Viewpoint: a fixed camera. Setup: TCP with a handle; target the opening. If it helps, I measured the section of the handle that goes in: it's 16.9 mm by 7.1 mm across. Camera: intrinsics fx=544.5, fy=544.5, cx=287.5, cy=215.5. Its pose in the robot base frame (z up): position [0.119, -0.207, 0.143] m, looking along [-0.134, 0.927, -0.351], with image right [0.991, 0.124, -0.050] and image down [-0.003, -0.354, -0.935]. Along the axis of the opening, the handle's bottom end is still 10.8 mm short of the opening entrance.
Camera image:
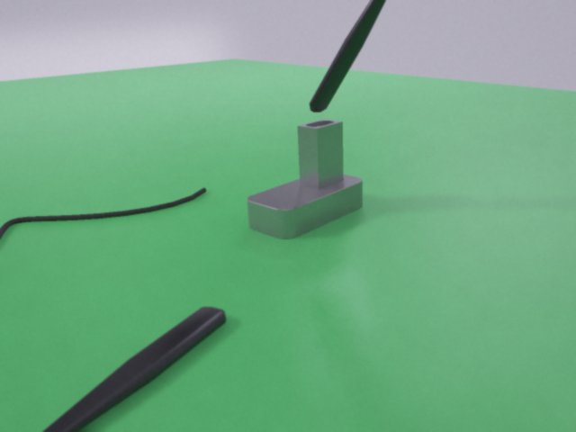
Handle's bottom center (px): (315, 110)
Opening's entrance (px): (320, 123)
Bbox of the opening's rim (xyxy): [305, 120, 334, 126]
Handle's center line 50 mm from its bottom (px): (351, 47)
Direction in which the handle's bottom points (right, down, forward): [-0.45, 0.72, 0.52]
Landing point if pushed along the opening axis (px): (315, 126)
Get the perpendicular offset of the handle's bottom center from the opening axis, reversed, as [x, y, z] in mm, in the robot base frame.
[2.6, 8.4, 0.0]
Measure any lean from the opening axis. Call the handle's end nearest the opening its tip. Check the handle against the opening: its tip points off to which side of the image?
Left
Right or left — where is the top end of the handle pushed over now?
It is pushed over to the right.
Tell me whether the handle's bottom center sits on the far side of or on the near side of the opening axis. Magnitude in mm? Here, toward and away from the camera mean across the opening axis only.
Unclear from this view: somewhere between 16.0 mm to the near side and 0.0 mm. A closer look or another angle would help.
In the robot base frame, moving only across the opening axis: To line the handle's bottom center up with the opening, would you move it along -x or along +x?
+x
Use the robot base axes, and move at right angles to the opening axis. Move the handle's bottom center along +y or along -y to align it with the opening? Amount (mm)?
Hard to tell from this view: somewhere between 0.0 mm and 15.0 mm +y. I'd look again from closer, or from another side.
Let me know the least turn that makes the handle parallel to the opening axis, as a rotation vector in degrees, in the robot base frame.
[-10, -31, 0]
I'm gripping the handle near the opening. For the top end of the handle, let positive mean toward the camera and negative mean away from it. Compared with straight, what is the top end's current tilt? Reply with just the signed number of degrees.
14.2
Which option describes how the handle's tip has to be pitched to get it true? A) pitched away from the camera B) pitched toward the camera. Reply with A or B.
B
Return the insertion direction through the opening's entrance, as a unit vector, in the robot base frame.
[0.00, 0.00, -1.00]
